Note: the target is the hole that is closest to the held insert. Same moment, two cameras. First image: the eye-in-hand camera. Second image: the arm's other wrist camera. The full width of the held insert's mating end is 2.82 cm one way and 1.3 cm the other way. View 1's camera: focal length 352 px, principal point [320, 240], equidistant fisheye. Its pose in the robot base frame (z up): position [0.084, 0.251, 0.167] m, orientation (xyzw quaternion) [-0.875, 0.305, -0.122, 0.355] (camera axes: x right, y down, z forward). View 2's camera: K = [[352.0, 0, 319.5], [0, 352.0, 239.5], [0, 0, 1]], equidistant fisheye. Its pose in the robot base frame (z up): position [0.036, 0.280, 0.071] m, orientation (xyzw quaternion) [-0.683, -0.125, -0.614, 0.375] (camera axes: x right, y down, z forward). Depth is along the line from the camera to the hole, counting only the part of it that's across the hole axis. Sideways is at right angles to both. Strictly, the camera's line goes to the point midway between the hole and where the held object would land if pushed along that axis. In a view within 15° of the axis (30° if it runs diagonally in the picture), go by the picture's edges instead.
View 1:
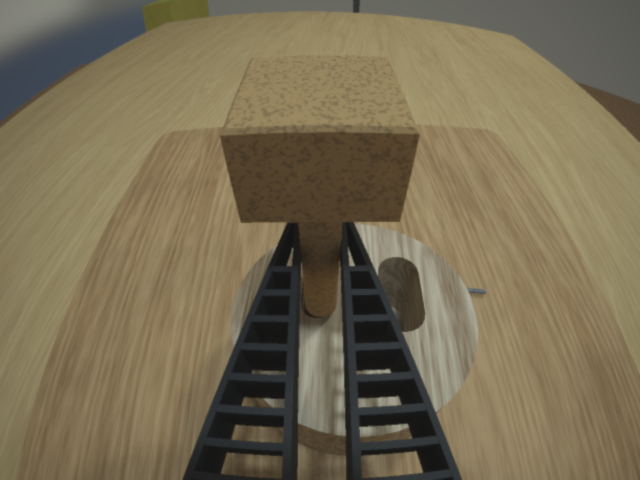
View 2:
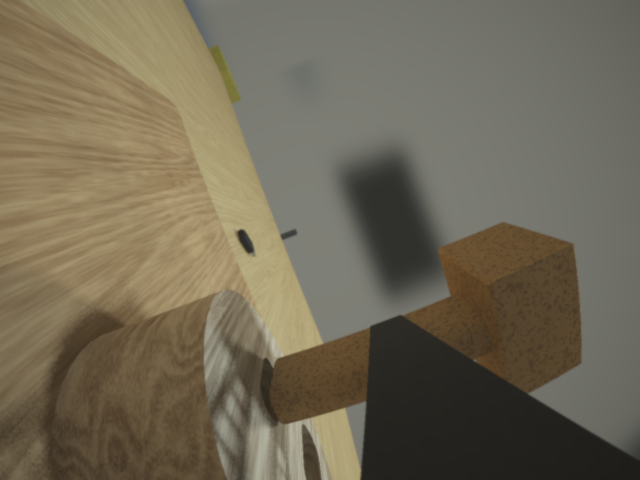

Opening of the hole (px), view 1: [317, 289]
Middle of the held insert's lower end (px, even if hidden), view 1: [320, 288]
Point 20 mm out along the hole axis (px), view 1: [317, 259]
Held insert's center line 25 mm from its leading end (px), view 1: [320, 252]
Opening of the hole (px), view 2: [270, 387]
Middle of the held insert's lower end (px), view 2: [279, 389]
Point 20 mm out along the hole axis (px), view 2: [330, 366]
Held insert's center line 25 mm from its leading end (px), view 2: [355, 366]
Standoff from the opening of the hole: 2.4 mm
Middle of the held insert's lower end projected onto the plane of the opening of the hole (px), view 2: [272, 392]
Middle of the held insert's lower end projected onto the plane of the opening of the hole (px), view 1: [320, 291]

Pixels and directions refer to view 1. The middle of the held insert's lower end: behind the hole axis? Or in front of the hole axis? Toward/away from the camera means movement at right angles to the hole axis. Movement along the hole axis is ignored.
In front

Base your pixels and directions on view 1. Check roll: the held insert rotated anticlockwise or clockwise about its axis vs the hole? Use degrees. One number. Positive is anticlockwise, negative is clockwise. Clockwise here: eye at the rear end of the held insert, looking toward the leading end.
3

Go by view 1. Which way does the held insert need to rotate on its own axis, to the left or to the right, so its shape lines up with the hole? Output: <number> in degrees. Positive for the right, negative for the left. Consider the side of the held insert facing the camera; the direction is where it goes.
-3

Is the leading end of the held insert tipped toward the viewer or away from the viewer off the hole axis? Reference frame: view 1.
Away

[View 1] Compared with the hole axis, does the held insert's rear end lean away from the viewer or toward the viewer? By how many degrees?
5° toward

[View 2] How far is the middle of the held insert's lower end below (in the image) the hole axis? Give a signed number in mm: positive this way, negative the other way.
1.5
